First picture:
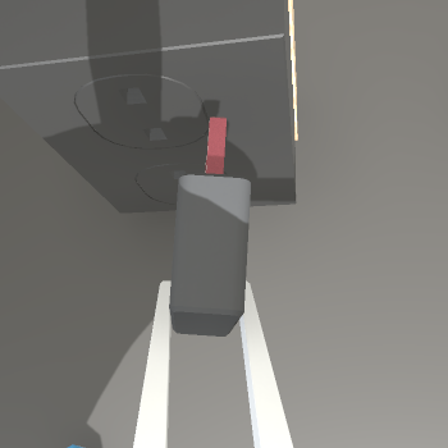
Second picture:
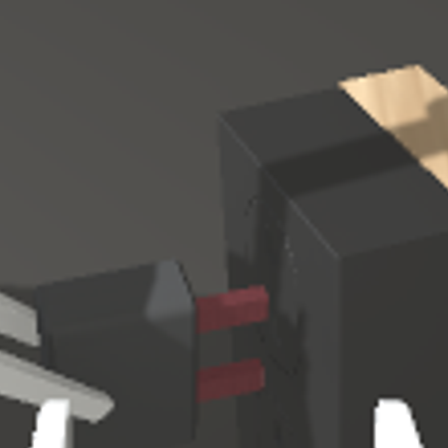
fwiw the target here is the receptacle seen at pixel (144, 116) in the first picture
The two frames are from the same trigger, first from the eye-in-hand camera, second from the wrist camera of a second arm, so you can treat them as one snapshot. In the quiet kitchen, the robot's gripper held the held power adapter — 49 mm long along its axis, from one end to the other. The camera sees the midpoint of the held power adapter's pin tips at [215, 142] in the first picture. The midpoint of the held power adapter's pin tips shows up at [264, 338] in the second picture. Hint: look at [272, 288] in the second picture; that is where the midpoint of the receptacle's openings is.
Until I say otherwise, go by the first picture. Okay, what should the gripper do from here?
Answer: Tilt the held power adapter's rear end 3° to the right, pivoting on its tip. Turn it 12° anticlockwise, as seen from its rear end. Move the held power adapter 0.0189 m to the left and 0.0051 m away from the viewer. Then guide it straight in.
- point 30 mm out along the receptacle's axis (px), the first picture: [141, 223]
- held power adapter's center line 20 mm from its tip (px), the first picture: [210, 215]
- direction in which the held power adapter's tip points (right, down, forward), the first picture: [0.07, -0.99, 0.16]
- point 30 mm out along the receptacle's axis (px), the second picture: [148, 318]
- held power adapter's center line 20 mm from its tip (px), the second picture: [176, 356]
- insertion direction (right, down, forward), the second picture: [0.95, -0.25, 0.19]
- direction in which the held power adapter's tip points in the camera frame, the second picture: [0.96, -0.21, 0.16]
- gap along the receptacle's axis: 0.0093 m
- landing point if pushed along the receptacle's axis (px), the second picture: [303, 328]
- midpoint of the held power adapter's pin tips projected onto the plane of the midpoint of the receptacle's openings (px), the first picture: [215, 109]
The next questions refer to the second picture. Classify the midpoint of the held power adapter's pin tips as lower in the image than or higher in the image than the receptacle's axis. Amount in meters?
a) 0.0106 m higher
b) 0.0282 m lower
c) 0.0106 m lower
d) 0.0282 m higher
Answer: c
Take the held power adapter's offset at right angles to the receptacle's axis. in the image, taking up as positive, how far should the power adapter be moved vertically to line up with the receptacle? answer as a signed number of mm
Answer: +10.6 mm
